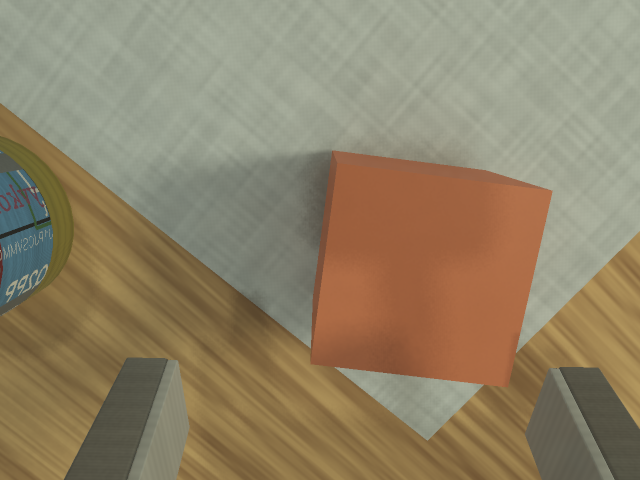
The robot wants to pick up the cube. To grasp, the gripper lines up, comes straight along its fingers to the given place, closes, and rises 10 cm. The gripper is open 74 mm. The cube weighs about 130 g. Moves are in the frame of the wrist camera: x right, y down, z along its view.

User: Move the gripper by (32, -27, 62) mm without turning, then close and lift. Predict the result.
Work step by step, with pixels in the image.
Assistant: Open fingertips: (329, 257) and (554, 262)
Their height above the table: 13 mm
Way in: a finger hits the cube at (329, 365).
Answer: A finger hits the cube on the way in.

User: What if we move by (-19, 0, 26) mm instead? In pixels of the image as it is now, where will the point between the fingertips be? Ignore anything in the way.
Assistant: (279, 367)

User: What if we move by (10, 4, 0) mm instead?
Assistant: (406, 416)

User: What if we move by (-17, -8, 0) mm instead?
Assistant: (278, 357)
